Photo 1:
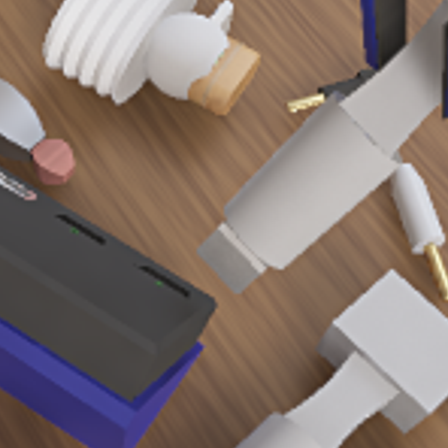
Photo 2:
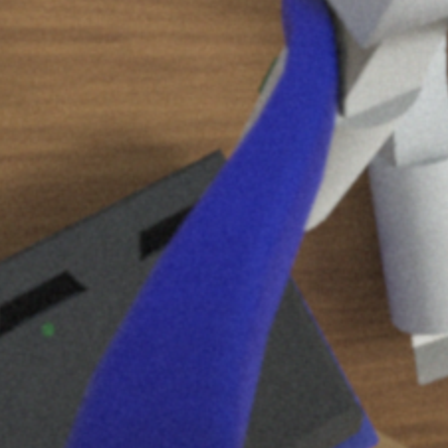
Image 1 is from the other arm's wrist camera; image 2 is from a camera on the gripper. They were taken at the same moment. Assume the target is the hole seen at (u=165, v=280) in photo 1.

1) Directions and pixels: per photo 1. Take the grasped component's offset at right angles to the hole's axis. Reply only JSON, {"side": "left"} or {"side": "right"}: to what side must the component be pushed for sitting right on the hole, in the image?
{"side": "left"}
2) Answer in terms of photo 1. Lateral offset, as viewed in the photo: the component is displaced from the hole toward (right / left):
Right
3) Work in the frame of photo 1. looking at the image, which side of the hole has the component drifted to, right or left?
right
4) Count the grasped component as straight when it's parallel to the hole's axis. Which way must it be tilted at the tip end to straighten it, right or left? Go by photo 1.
right
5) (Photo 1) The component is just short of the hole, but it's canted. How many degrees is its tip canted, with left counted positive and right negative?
+16°
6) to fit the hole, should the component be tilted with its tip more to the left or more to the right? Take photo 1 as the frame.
right
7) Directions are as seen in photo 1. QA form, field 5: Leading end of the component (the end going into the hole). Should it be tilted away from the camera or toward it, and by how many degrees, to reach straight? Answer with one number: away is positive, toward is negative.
-7°
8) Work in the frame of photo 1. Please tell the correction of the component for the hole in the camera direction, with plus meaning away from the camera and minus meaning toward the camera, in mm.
+11.2 mm
